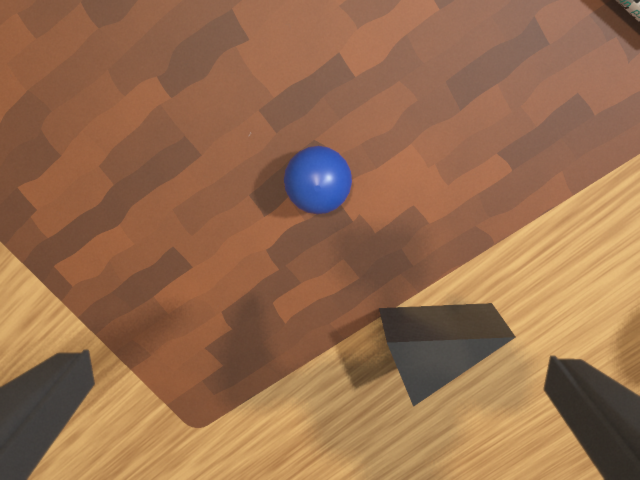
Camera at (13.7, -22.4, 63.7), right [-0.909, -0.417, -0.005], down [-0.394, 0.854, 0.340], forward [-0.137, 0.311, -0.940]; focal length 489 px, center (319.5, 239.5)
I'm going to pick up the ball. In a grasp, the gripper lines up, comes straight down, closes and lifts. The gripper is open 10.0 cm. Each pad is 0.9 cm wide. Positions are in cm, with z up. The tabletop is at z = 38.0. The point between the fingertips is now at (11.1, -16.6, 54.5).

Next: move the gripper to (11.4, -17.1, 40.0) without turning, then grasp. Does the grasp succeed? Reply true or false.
true

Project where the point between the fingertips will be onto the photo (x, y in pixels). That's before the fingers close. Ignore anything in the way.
(319, 187)

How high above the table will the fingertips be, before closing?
2.0 cm

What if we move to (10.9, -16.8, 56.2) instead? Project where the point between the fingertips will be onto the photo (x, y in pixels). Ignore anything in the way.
(333, 419)

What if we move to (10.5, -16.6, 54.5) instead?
(344, 379)

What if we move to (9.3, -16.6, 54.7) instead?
(390, 403)

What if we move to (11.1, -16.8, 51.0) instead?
(322, 292)
